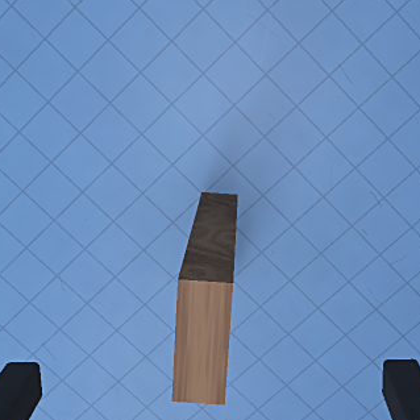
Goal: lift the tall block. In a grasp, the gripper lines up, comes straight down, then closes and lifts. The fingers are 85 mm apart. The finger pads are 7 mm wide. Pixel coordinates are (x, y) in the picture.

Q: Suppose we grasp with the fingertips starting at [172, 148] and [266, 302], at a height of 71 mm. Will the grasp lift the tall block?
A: No.
